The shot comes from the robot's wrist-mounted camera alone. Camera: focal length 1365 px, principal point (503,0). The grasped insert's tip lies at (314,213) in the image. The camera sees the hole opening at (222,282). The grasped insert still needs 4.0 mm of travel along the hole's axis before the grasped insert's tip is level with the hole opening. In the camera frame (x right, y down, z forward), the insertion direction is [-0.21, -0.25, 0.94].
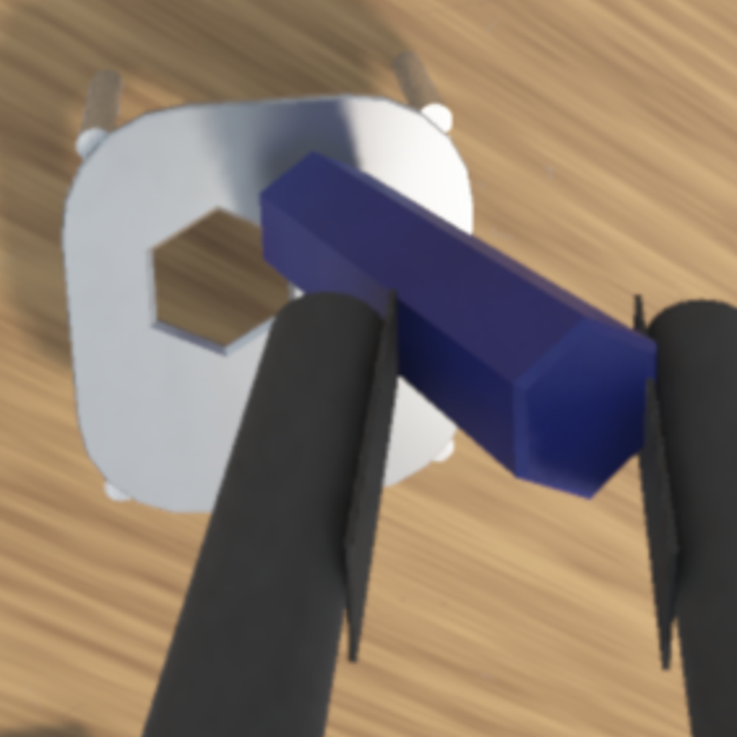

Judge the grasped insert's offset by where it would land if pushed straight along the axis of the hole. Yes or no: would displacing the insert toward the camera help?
No

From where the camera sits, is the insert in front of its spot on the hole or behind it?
in front

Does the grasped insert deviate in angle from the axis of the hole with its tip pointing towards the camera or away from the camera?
Away

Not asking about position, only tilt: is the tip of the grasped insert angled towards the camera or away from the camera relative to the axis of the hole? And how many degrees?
Away, 5.0°

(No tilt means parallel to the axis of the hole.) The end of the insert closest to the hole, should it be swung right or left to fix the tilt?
It should be swung right.

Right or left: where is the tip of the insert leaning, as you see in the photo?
left

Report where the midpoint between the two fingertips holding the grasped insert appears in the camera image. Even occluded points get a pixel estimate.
(514,340)

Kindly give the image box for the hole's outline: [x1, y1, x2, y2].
[152, 215, 289, 347]

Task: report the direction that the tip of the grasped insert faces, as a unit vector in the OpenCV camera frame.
[-0.49, -0.13, 0.86]

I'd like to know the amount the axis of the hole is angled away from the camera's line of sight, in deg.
26.2°

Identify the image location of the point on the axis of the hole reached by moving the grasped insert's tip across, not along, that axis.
(222,295)

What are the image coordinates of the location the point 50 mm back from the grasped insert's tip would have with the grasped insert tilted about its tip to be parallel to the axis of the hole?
(353,400)

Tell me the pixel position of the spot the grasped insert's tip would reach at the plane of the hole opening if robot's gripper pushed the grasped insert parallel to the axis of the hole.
(312,202)

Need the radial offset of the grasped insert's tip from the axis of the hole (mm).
17.5 mm
